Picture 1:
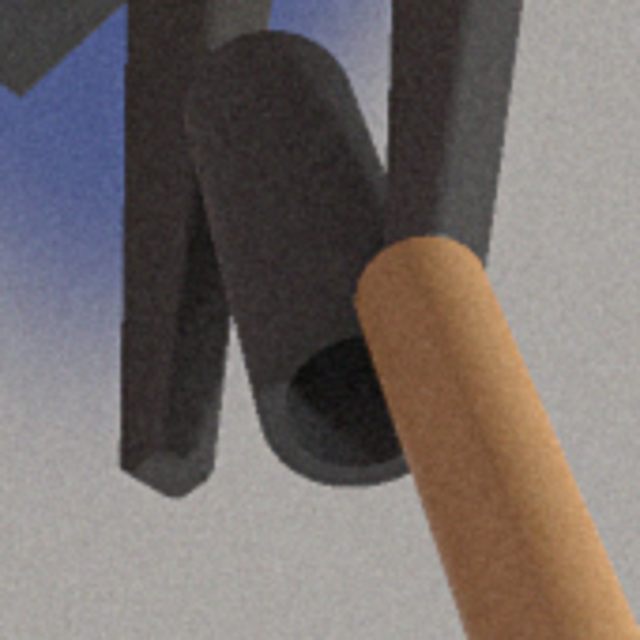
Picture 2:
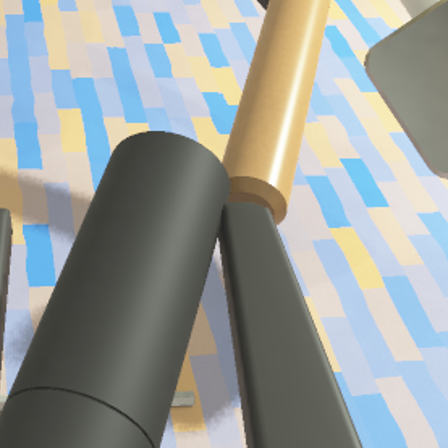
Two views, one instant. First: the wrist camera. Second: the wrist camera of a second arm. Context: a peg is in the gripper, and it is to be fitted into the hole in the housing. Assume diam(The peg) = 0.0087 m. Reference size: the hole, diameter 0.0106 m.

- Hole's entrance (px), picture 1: (362, 402)
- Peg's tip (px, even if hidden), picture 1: (418, 286)
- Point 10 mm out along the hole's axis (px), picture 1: (389, 487)
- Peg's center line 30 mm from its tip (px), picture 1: (523, 561)
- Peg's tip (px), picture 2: (247, 211)
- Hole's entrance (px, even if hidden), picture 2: (169, 178)
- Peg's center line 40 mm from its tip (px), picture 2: (296, 15)
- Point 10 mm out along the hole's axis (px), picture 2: (188, 121)
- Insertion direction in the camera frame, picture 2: [-0.29, 0.62, -0.73]
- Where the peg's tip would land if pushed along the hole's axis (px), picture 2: (246, 214)
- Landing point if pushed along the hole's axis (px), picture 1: (417, 282)

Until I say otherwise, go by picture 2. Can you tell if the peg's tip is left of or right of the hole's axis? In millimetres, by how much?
Right, 9.5 mm

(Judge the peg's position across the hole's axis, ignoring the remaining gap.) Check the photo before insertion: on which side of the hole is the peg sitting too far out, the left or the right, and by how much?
The right, 9.5 mm

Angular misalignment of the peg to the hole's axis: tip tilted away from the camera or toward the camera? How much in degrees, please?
0°

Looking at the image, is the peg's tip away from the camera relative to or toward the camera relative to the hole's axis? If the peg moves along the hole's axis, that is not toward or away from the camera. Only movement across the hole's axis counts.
Away

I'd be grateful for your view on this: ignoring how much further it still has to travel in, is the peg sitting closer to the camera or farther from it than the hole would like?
farther
